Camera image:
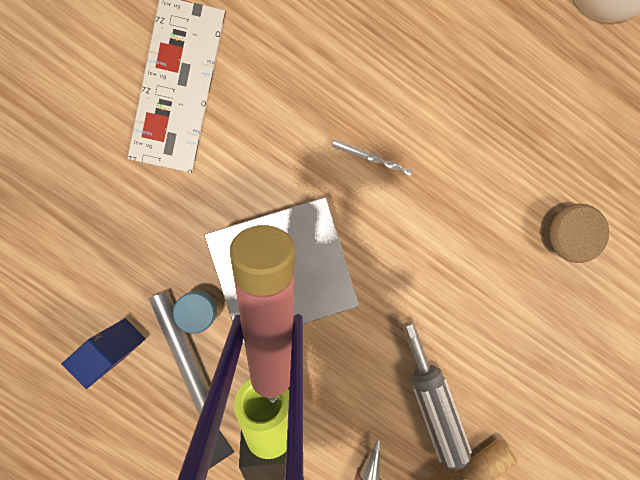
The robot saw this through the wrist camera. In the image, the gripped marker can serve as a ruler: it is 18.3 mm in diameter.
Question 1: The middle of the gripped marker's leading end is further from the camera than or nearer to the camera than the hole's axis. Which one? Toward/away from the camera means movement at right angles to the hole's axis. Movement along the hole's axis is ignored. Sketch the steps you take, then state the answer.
Leading end at (272, 400), hole at (262, 401)
Gap along the axis ≈ 4.1 mm
Pushed straight in, it lands at (273, 403)
Its miss has a component of 5.5 px nearer to the camera
Scale that way ≈ 1.89 px/mm
Offset = 5.5 / 1.89 = 2.9 mm
=> Nearer
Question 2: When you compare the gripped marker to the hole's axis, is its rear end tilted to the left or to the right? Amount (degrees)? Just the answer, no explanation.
3° right
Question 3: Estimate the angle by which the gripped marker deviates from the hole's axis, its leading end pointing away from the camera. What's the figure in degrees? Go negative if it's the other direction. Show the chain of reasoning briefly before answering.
Leading end at (272, 400)
50 mm back along its center line: (269, 357)
If it were straight, that would be at (261, 350)
The difference has a component of 8.8 px nearer to the camera
At about 2.14 px/mm, that's 8.8 / 2.14 = 4.1 mm
Its rear end leans asin(4.1 / 50) = 5° that way, so its leading end points further from the camera
=> 5
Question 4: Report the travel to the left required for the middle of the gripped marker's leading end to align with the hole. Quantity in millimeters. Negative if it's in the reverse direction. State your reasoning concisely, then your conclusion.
Leading end at (272, 400), hole at (262, 401)
Gap along the axis ≈ 4.1 mm
Pushed straight in, it lands at (273, 403)
Its miss has a component of 10.4 px to the right
Scale that way ≈ 1.99 px/mm
Offset = 10.4 / 1.99 = 5.2 mm
=> 5.2
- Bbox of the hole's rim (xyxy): [242, 383, 281, 421]
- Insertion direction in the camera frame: [0.01, 0.71, 0.71]
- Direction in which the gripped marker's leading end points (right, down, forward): [-0.06, 0.66, 0.75]
